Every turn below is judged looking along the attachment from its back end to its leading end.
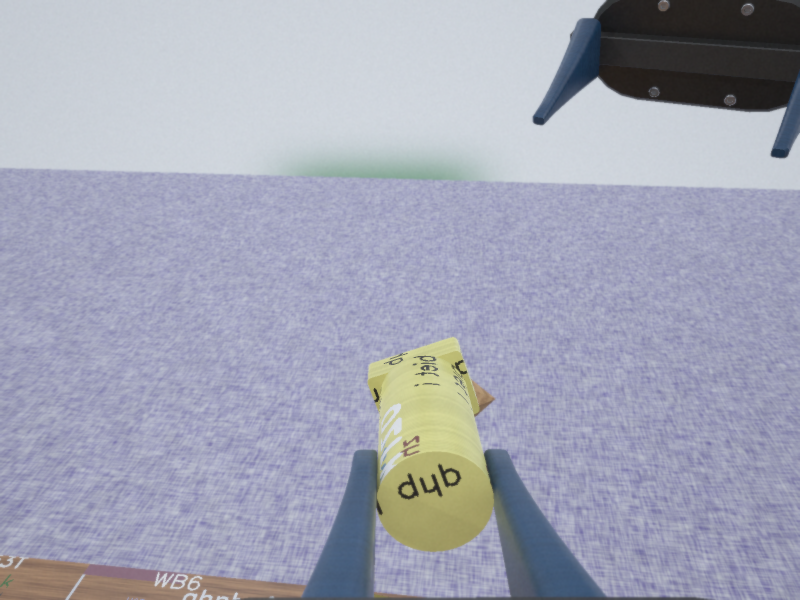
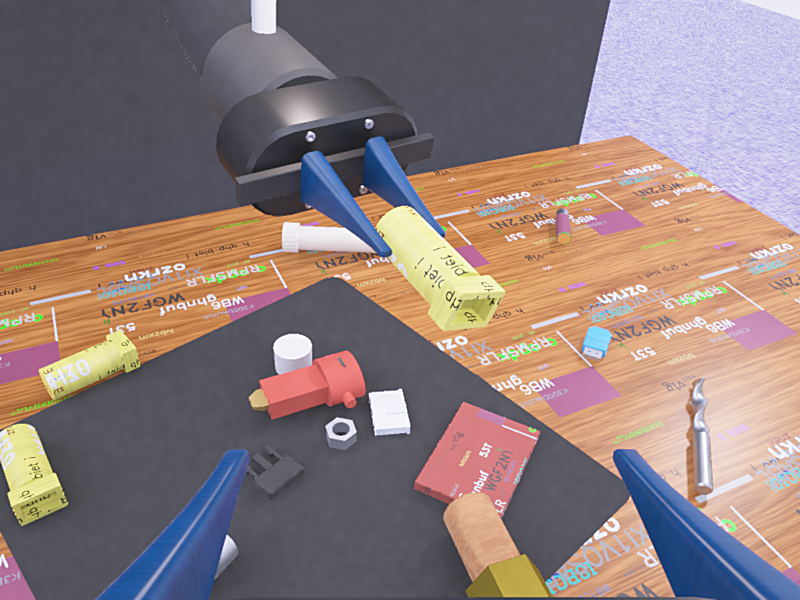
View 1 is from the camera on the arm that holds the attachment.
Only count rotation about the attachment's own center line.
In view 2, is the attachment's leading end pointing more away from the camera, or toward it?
toward
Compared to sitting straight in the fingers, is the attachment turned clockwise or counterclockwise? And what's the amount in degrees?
19° counterclockwise
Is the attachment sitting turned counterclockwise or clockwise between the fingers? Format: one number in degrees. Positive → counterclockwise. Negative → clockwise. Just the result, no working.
19
